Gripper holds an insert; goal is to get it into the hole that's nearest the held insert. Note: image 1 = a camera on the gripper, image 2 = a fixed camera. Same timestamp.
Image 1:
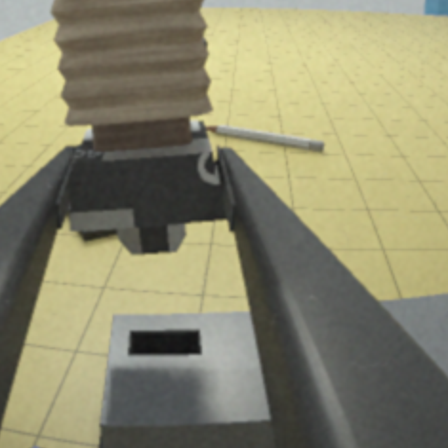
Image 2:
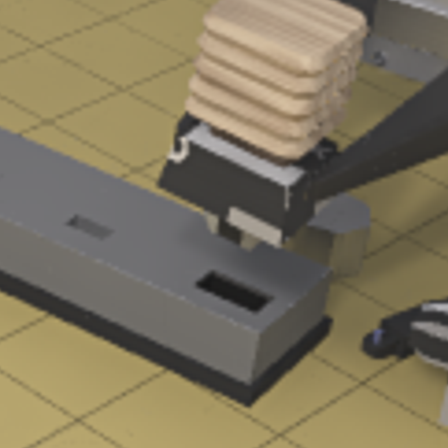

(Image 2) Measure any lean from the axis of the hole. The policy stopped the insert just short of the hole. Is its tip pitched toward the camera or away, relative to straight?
Its tip is pitched away from the camera.

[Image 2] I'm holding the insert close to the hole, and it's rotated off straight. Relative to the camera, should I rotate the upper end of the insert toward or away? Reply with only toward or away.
away

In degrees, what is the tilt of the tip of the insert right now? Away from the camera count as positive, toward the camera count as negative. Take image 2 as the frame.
+4°

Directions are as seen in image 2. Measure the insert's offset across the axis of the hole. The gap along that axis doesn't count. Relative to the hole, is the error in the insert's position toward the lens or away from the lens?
Toward the lens

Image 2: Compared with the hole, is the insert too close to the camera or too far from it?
Too close

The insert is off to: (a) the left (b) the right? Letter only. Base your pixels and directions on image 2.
a

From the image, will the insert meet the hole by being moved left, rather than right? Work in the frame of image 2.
No

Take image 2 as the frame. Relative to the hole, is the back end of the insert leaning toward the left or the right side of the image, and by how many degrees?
Toward the right side, 2 degrees

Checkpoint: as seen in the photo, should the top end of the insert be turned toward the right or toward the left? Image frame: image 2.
left

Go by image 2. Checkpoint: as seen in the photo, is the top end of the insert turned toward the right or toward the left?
right
